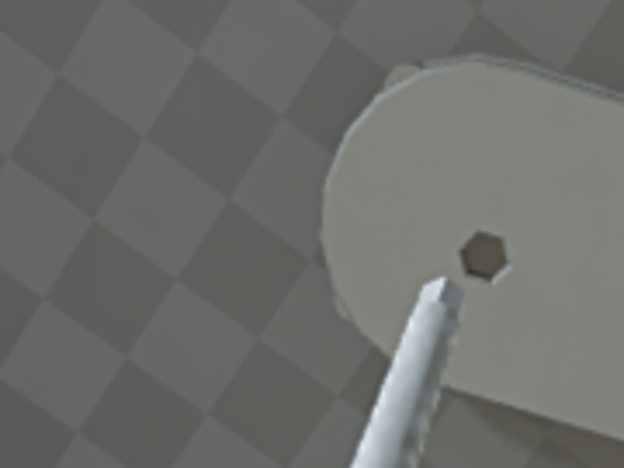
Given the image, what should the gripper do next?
Turn the held object 21° counterclockwise, as seen from its back end. Shift the held object 0.0022 m right and 0.0007 m down in the image. Then slide it straight in.
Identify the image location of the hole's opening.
(485, 258)
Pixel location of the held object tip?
(444, 299)
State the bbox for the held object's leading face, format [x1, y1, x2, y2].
[422, 276, 465, 322]
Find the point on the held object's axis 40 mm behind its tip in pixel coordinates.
(400, 422)
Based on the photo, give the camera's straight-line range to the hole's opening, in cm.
24.7 cm
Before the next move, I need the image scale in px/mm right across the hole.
10.4
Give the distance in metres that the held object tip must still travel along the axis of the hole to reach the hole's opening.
Hard to tell from nearly end-on: about 0.0040 to 0.0300 m. A side view would settle it.
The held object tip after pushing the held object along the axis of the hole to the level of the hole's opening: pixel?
(462, 250)
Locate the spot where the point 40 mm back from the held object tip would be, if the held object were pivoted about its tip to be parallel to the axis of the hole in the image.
(400, 414)
